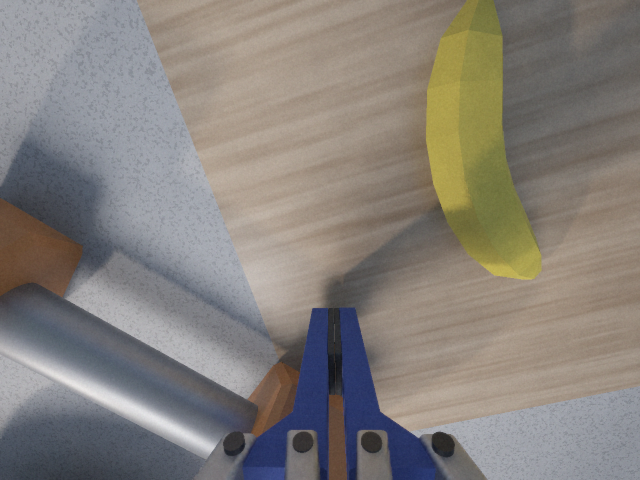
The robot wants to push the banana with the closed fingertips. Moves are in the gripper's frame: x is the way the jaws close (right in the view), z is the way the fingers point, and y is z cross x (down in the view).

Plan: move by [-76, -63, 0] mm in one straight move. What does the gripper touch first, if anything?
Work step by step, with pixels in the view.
Path of the gripper's tip: [334, 325] to [131, 182]
Height above the table: 11 mm to 11 mm
Nothing is in the way.
Answer: Nothing
